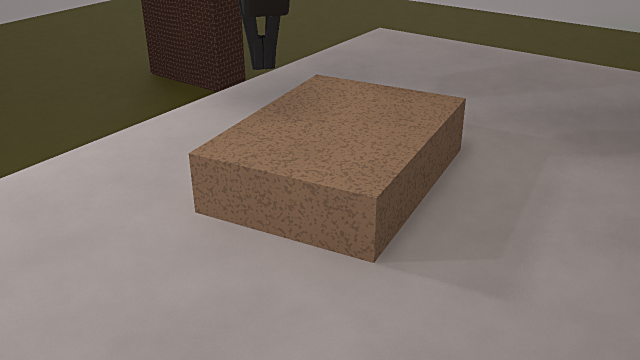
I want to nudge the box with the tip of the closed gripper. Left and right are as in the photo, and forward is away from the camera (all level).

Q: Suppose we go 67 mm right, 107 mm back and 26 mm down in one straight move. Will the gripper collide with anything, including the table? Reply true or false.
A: true
